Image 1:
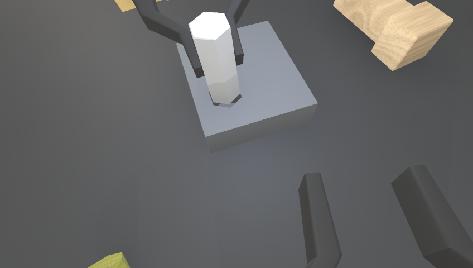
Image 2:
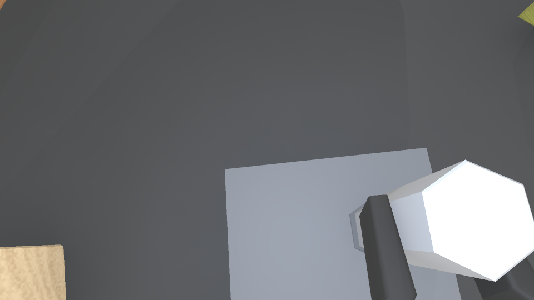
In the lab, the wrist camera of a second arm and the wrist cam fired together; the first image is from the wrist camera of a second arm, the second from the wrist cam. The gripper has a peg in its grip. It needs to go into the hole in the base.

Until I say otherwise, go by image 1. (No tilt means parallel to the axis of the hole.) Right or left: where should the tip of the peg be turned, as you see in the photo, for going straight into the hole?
left
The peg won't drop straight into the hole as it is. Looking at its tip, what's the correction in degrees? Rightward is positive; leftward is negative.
-4.6°
